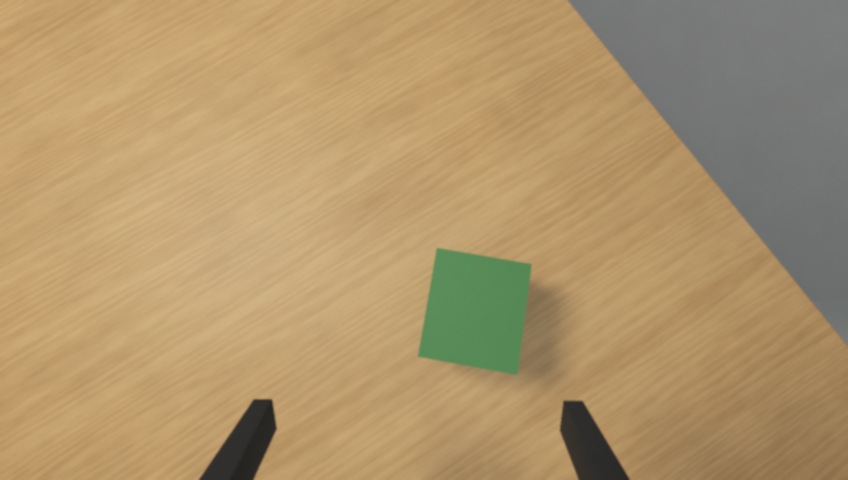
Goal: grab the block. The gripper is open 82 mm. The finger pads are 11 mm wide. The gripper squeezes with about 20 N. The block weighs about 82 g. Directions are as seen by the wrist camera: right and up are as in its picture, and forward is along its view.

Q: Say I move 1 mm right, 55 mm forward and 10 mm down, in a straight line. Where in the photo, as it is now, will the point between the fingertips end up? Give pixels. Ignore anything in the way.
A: [421, 385]

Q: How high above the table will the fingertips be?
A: 45 mm

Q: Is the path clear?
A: Yes.

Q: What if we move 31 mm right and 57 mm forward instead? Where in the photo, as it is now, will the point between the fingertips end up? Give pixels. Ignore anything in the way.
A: [493, 358]

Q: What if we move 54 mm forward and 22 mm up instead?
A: [419, 309]
